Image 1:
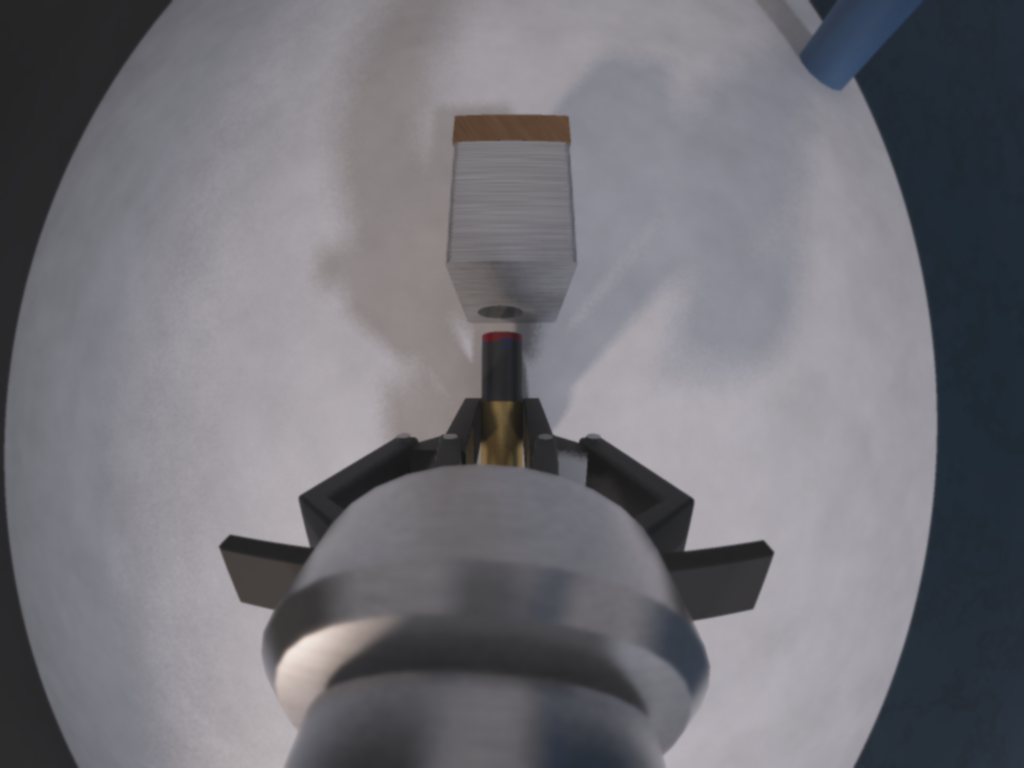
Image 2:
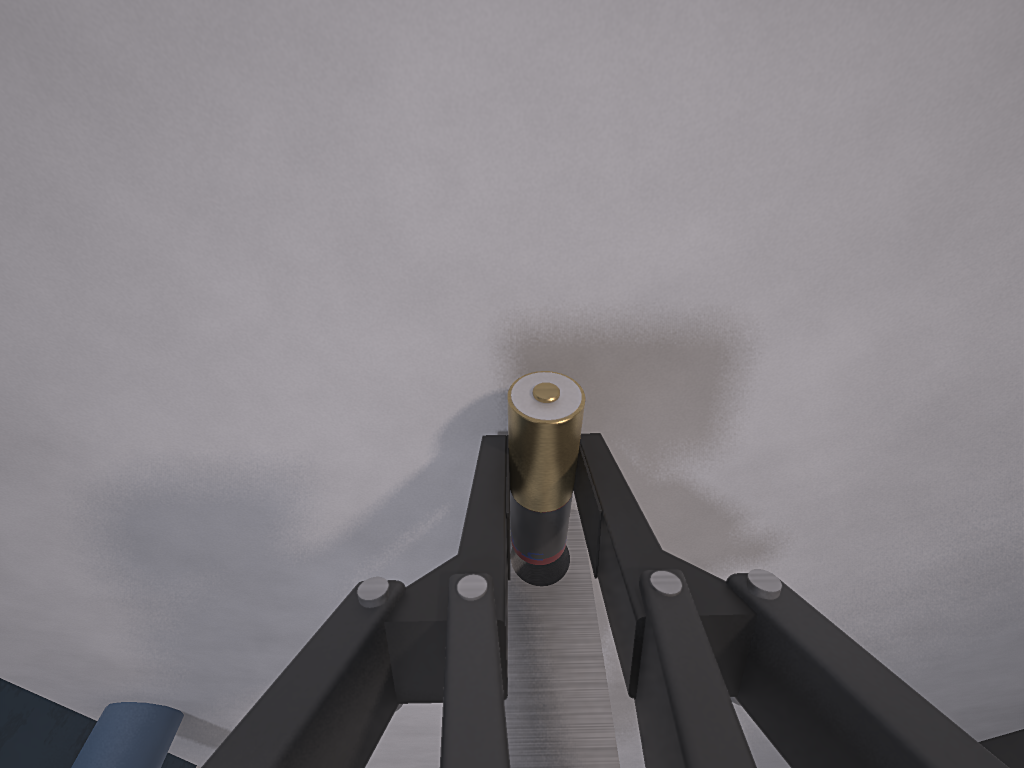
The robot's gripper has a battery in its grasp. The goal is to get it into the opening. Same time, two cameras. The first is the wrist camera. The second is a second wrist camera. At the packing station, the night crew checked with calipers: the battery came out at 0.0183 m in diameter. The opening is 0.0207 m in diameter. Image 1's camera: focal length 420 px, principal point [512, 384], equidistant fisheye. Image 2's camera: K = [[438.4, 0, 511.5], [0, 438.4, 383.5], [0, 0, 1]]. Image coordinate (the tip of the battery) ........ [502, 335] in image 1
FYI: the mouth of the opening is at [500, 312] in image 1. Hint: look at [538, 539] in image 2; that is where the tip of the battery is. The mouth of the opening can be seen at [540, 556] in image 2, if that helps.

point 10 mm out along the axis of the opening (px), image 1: [500, 333]
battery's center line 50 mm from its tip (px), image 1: [501, 448]
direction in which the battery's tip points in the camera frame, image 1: [0.00, -0.99, 0.12]
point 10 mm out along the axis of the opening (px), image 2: [541, 541]
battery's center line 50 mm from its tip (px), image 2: [543, 437]
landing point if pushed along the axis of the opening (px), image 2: [537, 555]
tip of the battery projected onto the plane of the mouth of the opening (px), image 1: [502, 312]
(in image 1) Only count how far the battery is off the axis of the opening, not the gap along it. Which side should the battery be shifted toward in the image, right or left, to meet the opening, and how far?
Left, 0.9 mm
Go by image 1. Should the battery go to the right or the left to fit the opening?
It should go to the left.
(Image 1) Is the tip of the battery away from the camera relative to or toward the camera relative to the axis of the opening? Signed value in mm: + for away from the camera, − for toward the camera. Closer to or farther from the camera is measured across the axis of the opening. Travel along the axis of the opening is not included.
0.5
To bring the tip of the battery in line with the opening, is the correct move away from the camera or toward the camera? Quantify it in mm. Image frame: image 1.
toward, 0.5 mm
